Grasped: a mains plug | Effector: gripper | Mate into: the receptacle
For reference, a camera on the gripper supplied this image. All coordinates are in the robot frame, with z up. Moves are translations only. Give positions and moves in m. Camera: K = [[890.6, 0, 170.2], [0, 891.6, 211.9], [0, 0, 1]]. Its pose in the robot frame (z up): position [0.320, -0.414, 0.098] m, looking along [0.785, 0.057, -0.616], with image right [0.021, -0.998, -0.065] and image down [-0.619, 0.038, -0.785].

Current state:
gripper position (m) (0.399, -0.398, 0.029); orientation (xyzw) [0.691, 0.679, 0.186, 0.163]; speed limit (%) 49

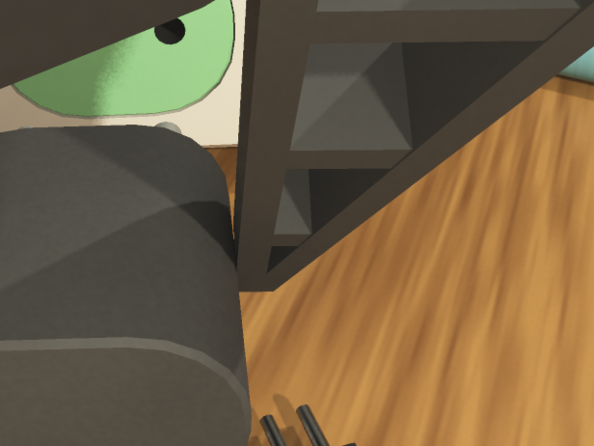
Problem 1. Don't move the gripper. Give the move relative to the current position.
(0.000, 0.000, 0.000)

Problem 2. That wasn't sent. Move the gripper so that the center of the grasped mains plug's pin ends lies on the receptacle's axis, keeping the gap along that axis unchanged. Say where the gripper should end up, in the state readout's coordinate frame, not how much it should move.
(0.399, -0.398, 0.030)
